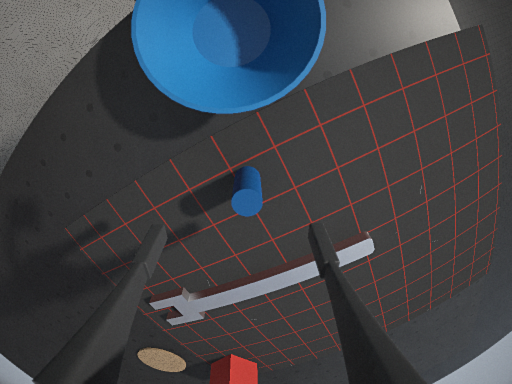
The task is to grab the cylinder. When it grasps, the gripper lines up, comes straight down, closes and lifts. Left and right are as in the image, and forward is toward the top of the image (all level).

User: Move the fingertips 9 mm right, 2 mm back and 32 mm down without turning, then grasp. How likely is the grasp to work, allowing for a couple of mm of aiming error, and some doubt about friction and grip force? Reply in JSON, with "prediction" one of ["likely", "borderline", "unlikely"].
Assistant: {"prediction": "unlikely"}
